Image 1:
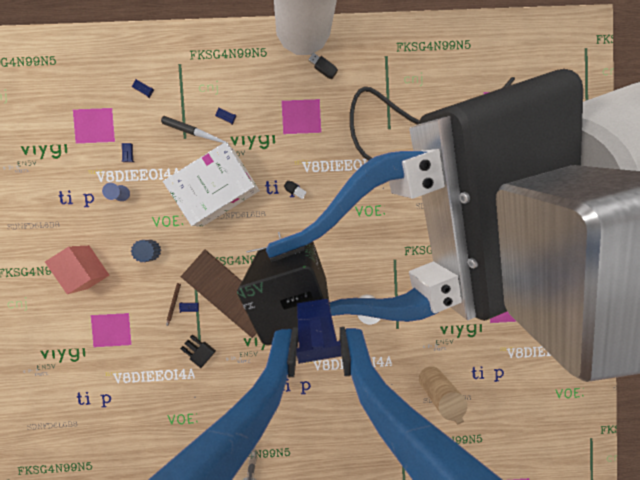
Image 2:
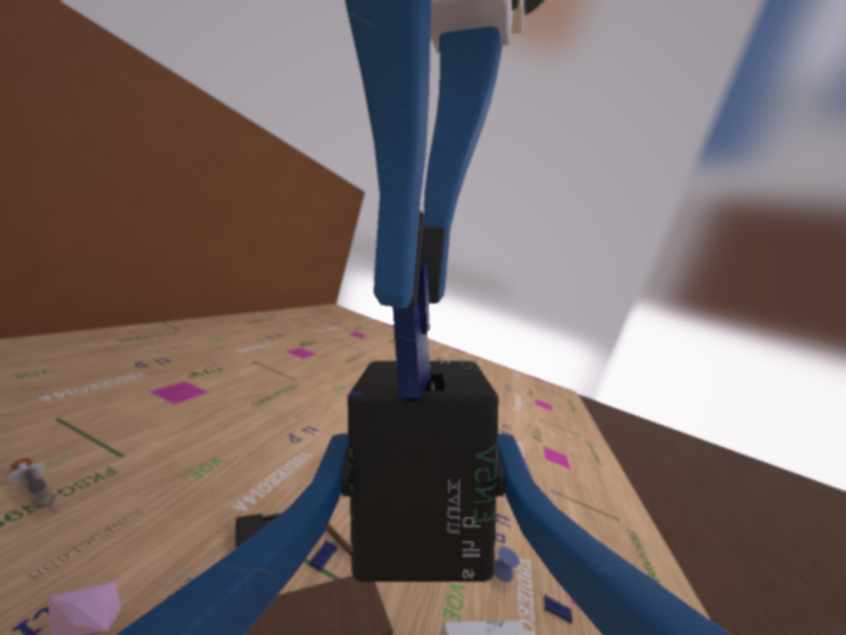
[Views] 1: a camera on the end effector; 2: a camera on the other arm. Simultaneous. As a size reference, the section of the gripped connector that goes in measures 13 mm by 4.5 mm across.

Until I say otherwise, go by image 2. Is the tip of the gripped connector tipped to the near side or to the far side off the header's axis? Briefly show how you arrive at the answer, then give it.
If it were straight, the gripped connector would be seen about 72° from end-on
It's seen about 70° from end-on
Its rear end leans 72 - 70 = 2° to the near side, so its tip points to the far side
Answer: Far side
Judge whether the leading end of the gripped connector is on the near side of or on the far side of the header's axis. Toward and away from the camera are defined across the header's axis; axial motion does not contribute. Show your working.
Image 2: tip at (415, 387), header at (433, 381)
Image 1: tip at (313, 305), header at (296, 300)
Let g be the gap along the axis, d the offset away from image 2's camera, and s the offset to the right in image 2
s ≈ -3.9 mm
In image 2 it looks -1.2 mm out along the axis: 0.96 g + 0.29 d + 0.01 s = -1.2
In image 1 it looks 7.0 mm across the axis (right is positive): -0.92 d - 0.39 s = 7.0
Solving: g = 0.6 mm, d = -6.0 mm
Answer: Near side
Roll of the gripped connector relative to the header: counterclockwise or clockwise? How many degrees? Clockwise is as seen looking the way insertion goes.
11° clockwise
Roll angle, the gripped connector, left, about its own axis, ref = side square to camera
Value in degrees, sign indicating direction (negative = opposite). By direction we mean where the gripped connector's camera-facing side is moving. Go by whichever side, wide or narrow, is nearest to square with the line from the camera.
13
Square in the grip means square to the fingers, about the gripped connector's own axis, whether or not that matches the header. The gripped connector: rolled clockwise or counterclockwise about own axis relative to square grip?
Counterclockwise
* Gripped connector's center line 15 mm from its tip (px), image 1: (316, 330)
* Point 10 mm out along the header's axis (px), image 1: (295, 315)
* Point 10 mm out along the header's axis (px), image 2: (433, 339)
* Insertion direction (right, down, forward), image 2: [0.00, 0.99, 0.10]
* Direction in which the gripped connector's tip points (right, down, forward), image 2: [0.06, 0.99, 0.14]
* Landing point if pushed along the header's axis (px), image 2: (415, 389)
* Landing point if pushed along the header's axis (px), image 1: (313, 304)
